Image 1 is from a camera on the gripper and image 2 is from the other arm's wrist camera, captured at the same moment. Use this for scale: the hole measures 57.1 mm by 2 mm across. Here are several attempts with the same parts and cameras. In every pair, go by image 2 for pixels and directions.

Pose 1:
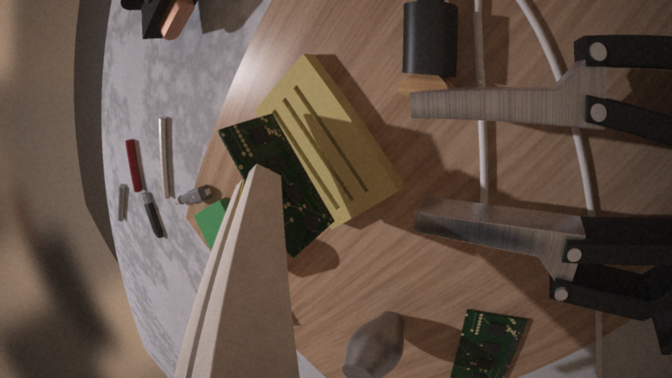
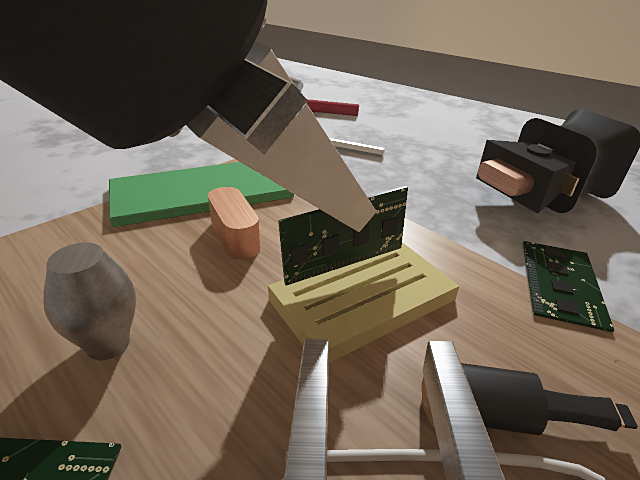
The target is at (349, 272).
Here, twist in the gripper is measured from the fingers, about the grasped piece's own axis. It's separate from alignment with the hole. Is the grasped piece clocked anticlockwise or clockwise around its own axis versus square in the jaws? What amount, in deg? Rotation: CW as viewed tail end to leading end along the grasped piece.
clockwise, 7 deg
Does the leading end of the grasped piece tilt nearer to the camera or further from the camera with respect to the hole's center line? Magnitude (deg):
further, 1 deg
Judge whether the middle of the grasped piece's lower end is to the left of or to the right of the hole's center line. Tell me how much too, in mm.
left, 2 mm
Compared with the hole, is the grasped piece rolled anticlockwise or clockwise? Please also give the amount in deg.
clockwise, 7 deg
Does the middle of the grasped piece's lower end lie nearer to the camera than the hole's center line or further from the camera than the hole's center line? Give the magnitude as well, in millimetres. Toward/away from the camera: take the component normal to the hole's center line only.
nearer, 4 mm
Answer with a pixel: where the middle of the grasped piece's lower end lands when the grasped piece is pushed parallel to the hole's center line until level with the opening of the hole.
(344, 277)

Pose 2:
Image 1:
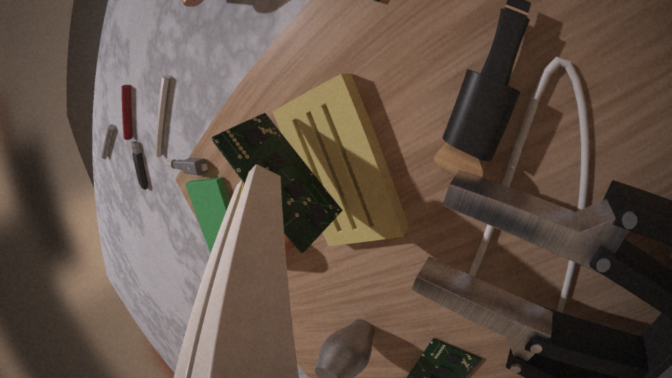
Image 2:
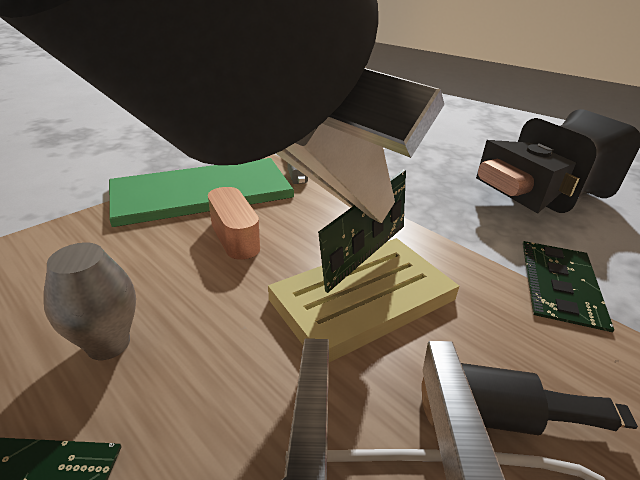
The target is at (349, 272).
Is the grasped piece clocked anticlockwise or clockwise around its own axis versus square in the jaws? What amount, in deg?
0 deg
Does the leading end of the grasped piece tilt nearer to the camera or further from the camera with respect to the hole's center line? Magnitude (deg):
further, 3 deg
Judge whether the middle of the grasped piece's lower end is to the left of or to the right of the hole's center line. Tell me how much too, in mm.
right, 7 mm
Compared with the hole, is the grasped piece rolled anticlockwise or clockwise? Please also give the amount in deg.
anticlockwise, 16 deg
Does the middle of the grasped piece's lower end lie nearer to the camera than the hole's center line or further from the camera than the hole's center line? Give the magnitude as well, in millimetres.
further, 6 mm
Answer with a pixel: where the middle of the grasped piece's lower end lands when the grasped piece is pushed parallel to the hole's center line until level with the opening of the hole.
(366, 266)

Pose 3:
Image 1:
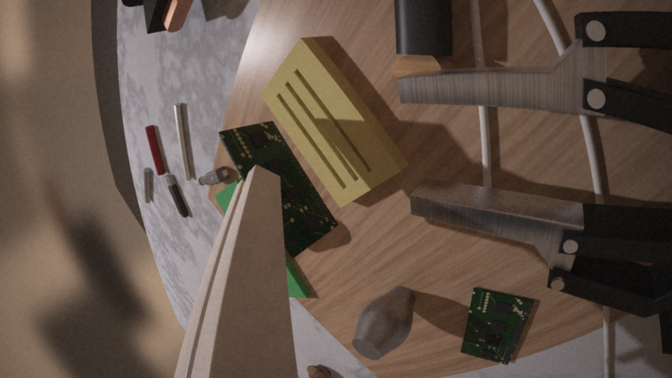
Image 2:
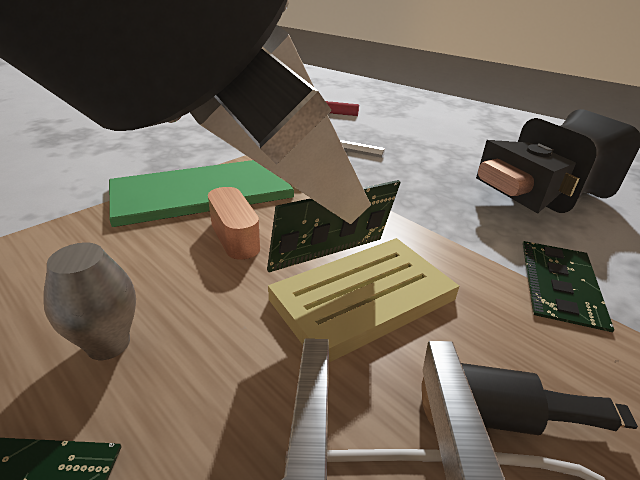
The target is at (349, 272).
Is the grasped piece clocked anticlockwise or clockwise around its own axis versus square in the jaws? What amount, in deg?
0 deg
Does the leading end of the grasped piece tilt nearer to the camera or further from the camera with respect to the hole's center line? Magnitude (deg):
further, 4 deg
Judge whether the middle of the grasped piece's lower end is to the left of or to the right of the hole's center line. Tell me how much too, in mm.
left, 10 mm
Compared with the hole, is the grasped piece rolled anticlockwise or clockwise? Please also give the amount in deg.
0 deg
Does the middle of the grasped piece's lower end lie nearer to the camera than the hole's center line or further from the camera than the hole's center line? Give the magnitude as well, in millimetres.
nearer, 6 mm
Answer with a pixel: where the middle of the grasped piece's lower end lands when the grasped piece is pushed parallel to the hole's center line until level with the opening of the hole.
(326, 279)

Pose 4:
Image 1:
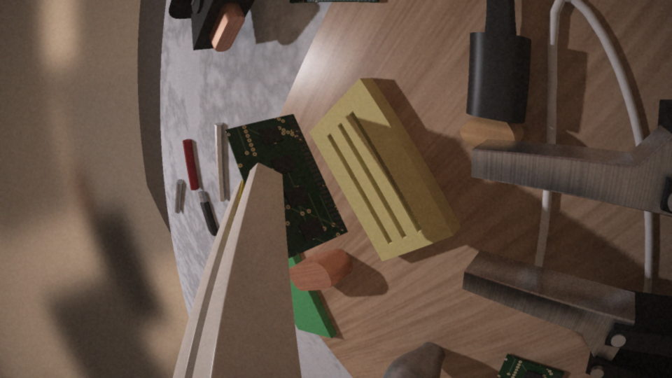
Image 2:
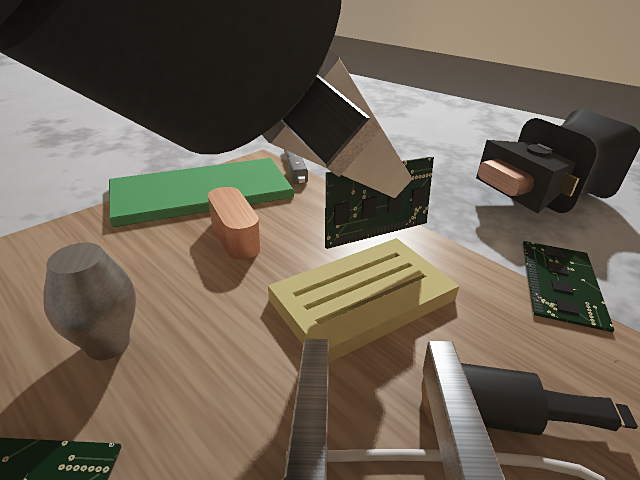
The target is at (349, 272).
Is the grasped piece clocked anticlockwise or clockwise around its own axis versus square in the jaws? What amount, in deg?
clockwise, 2 deg
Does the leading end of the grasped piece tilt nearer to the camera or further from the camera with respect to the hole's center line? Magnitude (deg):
nearer, 12 deg
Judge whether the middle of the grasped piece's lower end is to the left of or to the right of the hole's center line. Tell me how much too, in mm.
right, 11 mm
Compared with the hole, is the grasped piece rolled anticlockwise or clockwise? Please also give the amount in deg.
0 deg
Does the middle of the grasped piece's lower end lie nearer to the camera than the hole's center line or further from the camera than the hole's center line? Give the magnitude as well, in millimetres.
further, 9 mm
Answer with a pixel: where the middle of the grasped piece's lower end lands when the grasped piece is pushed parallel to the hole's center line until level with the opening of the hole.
(375, 264)

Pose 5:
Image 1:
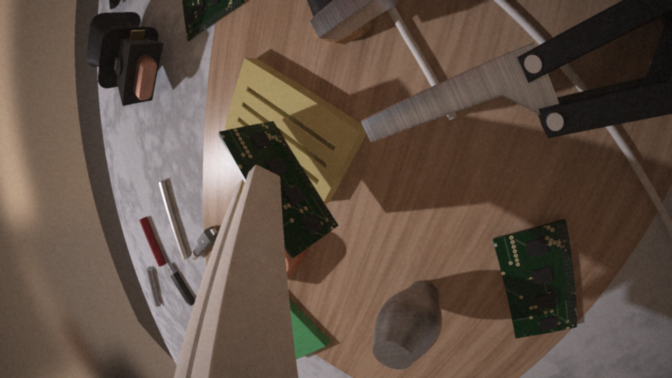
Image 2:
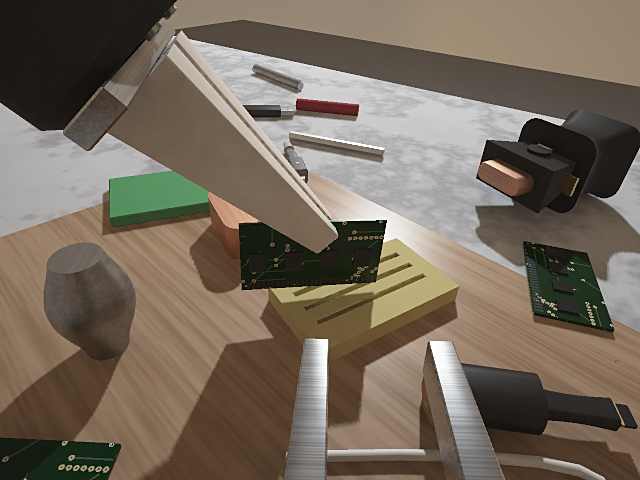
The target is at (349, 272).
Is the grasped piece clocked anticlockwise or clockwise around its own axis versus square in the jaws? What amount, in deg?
0 deg
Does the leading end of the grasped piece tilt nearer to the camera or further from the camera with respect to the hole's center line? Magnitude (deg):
nearer, 1 deg
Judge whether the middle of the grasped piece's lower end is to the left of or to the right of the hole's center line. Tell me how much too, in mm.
left, 17 mm
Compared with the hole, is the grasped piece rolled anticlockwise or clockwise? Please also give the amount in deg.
clockwise, 23 deg
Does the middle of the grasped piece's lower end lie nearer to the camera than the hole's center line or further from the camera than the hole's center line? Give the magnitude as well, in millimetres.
nearer, 15 mm
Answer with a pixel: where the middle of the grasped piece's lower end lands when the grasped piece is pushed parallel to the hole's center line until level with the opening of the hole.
(310, 292)

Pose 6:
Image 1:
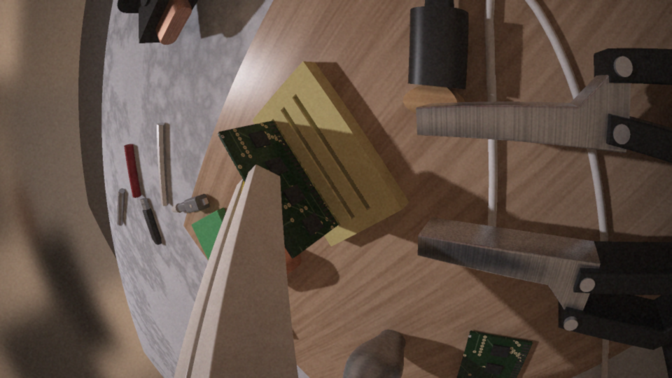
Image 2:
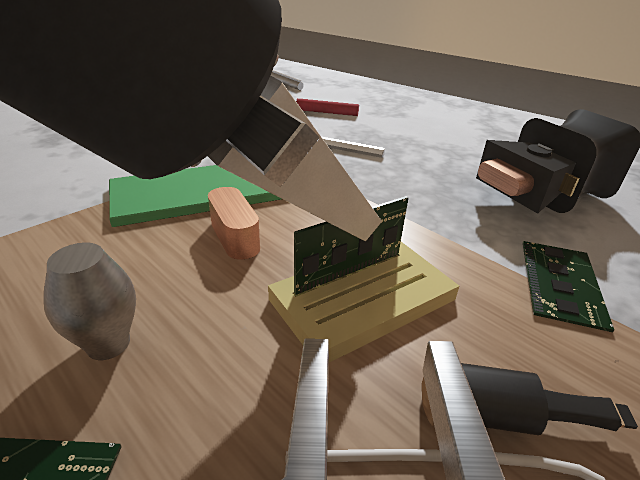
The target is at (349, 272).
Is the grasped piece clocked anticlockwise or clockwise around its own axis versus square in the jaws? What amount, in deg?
0 deg
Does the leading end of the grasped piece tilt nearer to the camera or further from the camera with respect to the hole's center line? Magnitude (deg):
0 deg
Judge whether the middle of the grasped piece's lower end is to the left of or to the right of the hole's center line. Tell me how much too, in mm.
0 mm
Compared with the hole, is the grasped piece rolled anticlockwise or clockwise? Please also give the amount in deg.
0 deg
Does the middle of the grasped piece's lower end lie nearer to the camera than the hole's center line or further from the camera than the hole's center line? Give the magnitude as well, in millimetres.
0 mm
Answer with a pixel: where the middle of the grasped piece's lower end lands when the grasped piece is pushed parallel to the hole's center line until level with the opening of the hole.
(349, 272)
